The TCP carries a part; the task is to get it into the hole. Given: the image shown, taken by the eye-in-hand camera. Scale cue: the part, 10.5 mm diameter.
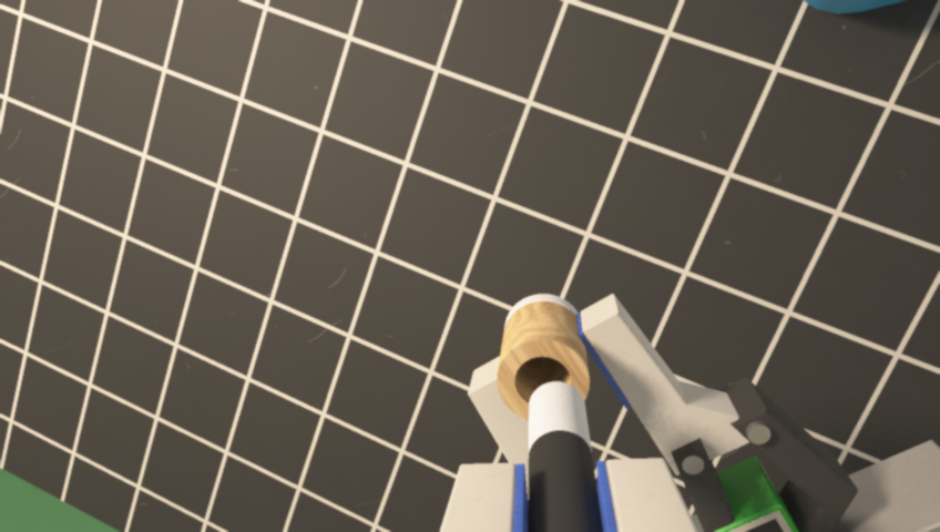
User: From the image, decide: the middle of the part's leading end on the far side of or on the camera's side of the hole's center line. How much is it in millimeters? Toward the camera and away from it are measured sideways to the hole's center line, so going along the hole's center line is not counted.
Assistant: Far side, 1.4 mm
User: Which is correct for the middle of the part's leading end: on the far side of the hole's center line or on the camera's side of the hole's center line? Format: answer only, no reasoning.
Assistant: Far side
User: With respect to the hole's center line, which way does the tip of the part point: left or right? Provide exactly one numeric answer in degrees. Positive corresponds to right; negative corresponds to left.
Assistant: -1
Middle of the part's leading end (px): (556, 405)
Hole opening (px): (542, 382)
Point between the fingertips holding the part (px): (562, 497)
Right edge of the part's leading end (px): (583, 406)
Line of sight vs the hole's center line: 27°
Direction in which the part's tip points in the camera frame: [0.09, -0.30, 0.95]
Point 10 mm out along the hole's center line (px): (542, 407)
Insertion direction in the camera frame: [0.11, -0.30, 0.95]
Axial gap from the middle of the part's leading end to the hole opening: 6.8 mm
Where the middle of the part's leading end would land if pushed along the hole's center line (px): (556, 388)
